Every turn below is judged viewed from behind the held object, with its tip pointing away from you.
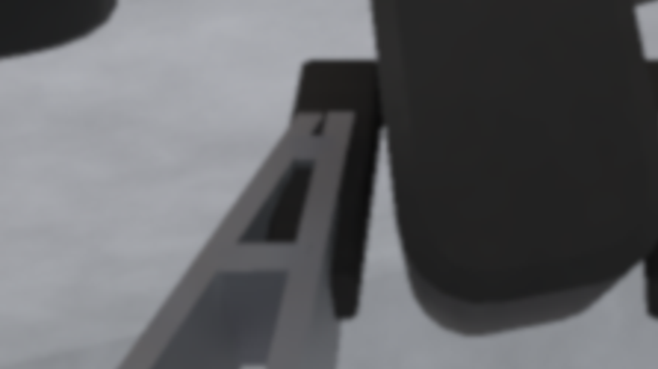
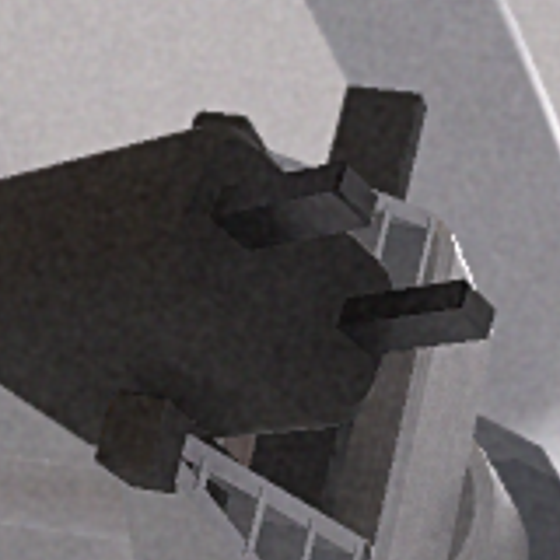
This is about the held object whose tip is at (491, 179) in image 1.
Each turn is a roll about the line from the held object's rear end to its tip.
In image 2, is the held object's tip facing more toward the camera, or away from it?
toward
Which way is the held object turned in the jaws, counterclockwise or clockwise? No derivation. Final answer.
counterclockwise
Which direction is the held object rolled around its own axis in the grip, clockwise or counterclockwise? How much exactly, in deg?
counterclockwise, 10°
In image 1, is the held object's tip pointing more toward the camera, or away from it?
away
